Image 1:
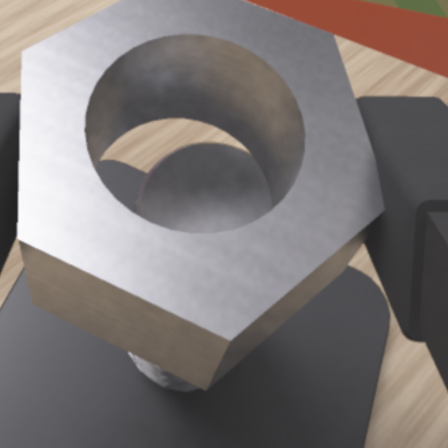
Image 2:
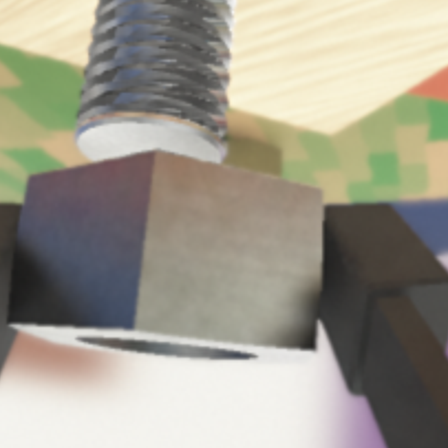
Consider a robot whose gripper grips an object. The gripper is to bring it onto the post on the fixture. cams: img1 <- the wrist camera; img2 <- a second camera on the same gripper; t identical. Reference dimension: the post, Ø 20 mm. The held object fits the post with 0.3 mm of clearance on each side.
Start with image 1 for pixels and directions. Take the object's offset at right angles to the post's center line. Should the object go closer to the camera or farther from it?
Farther
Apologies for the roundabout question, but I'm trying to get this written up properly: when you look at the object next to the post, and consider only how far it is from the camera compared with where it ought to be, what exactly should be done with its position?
Move it farther from the camera
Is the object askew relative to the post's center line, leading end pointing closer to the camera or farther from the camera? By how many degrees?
0°
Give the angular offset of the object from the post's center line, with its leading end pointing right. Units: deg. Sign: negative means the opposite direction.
0
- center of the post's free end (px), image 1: (215, 211)
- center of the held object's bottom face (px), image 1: (180, 201)
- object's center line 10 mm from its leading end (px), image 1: (188, 158)
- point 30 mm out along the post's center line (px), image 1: (255, 73)
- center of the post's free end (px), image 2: (148, 153)
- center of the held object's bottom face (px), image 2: (181, 207)
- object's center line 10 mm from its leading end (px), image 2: (172, 289)
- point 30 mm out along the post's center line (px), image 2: (119, 395)
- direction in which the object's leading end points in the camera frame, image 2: [0.11, -0.88, 0.45]
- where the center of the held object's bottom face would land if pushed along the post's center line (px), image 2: (186, 150)
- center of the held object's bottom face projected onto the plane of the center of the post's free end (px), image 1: (175, 227)
